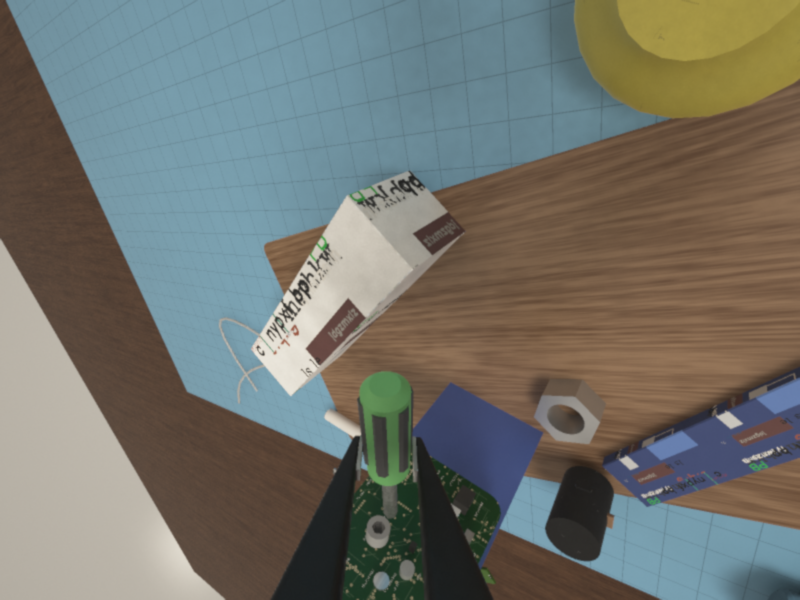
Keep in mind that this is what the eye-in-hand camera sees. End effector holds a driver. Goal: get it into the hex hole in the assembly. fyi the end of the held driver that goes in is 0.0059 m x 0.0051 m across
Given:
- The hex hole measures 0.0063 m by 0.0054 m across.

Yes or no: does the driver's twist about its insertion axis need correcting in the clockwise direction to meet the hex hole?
Yes
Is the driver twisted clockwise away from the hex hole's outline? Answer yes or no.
No
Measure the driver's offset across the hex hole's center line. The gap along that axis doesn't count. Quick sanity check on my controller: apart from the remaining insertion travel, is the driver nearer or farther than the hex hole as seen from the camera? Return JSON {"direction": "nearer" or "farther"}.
{"direction": "nearer"}
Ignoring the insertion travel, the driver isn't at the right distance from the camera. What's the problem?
It's too close to the camera.
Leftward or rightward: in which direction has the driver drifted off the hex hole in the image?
Rightward
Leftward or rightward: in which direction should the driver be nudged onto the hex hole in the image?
Leftward
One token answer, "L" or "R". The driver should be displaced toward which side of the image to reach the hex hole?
L
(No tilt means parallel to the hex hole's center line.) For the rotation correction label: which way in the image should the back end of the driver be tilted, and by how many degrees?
Right, 6.3°
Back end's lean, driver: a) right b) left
b
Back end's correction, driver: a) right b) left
a
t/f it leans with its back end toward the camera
true
